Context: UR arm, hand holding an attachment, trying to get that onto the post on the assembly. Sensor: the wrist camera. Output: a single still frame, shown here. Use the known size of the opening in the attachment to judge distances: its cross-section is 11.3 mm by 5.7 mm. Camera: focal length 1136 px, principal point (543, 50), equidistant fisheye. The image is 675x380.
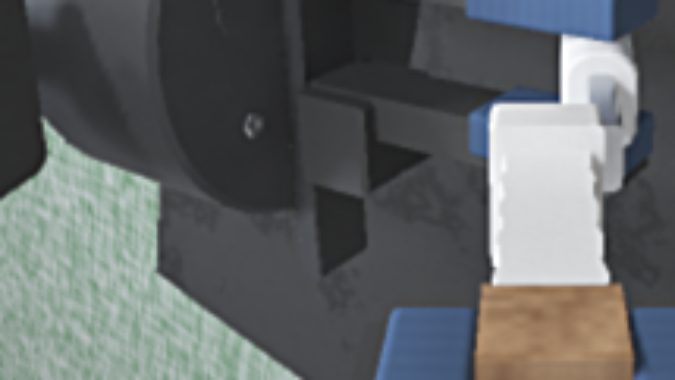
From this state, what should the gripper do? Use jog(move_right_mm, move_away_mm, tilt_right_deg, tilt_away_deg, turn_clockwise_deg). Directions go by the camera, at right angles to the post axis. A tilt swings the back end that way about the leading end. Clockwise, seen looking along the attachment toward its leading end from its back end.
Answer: jog(8.6, 0.8, -1, 4, 0)

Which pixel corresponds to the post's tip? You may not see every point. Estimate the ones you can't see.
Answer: (605, 158)

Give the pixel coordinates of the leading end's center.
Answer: (546, 172)

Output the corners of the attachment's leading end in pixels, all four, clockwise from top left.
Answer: (491, 103), (599, 102), (598, 238), (494, 239)

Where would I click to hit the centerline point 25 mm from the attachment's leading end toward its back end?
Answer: (548, 247)

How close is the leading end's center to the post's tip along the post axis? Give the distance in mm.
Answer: 5.8 mm

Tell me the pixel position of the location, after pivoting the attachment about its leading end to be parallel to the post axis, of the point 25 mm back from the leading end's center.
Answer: (545, 260)

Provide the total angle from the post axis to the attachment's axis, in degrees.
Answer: 4°
